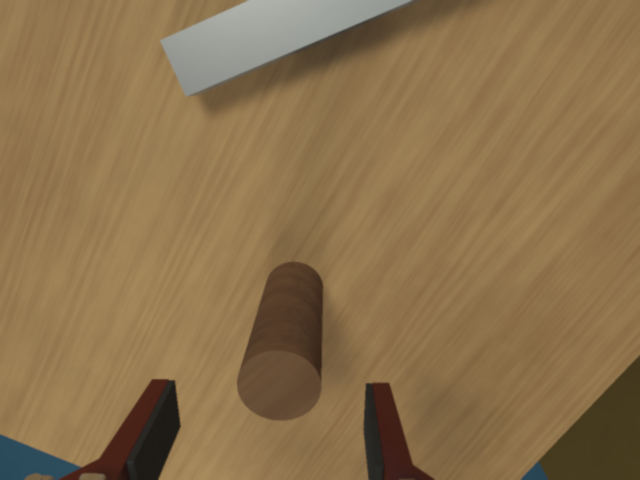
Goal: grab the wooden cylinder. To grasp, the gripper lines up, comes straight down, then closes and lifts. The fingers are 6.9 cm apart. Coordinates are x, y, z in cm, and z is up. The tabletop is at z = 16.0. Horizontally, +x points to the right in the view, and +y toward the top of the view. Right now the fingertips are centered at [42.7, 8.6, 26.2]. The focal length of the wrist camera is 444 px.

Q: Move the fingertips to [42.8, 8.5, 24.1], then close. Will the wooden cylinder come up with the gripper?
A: Yes
